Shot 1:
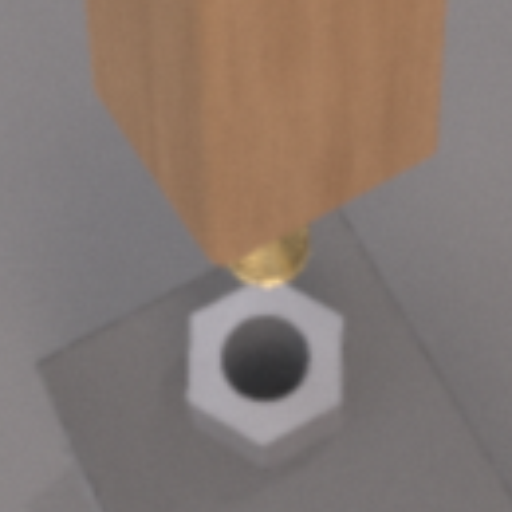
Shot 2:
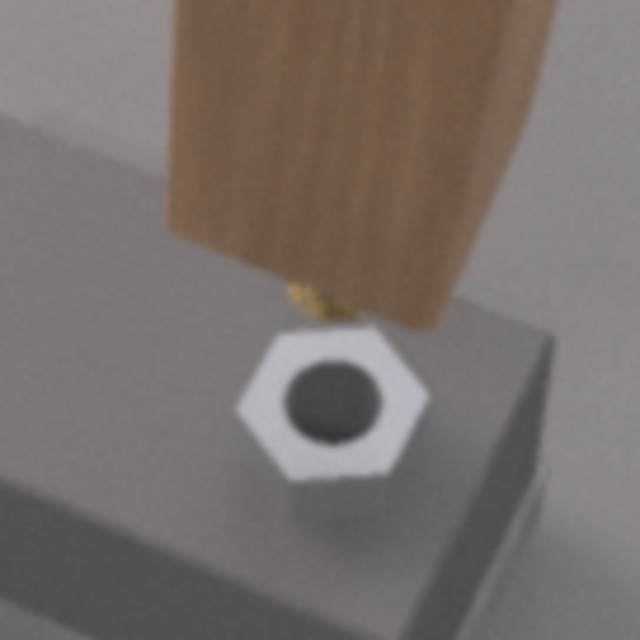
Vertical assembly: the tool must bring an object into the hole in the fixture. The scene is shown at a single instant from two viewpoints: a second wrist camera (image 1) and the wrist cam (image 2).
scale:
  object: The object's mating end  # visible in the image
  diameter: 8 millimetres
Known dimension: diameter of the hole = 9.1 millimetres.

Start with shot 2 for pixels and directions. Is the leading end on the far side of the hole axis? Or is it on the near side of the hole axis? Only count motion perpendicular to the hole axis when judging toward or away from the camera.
near side

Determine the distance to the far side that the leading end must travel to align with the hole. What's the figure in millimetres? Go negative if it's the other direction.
2.3

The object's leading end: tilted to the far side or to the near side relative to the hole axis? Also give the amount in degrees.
8 deg to the far side

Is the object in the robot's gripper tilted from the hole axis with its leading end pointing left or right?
left

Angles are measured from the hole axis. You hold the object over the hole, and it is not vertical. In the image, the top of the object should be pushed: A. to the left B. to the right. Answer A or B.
A

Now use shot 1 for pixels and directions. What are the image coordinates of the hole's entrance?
(265, 358)

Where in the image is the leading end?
(266, 250)

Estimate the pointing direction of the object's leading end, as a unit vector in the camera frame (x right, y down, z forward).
[0.01, 0.67, 0.74]

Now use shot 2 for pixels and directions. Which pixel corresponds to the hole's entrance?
(333, 402)

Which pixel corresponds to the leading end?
(334, 281)

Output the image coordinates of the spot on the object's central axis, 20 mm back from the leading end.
(350, 174)

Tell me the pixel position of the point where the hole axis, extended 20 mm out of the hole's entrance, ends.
(333, 284)

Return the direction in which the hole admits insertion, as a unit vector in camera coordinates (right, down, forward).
[-0.06, 0.59, 0.81]

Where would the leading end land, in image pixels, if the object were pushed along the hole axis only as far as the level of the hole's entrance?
(333, 424)

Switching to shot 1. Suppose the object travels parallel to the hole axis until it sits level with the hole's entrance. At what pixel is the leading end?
(278, 339)

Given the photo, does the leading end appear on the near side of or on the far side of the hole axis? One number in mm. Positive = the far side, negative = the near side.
1.7
